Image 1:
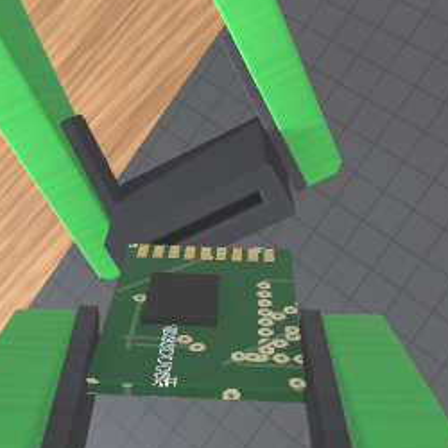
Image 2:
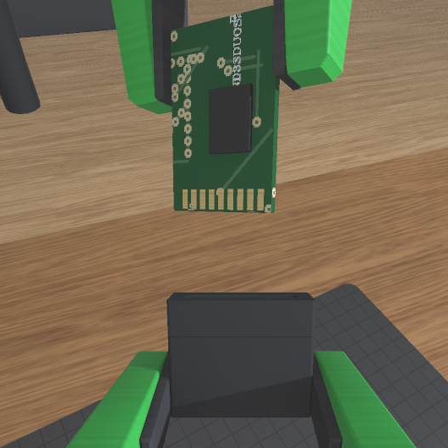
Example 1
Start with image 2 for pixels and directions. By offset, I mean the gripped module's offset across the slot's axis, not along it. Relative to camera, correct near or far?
Far
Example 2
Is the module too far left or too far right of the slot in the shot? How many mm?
Left, 3.7 mm
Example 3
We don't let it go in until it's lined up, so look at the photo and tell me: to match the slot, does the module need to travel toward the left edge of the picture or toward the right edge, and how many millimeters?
Toward the right edge, 3.7 mm
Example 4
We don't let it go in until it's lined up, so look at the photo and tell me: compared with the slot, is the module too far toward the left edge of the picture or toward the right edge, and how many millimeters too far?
Toward the left edge, 3.7 mm
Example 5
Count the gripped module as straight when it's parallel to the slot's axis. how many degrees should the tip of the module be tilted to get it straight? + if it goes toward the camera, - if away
+2°
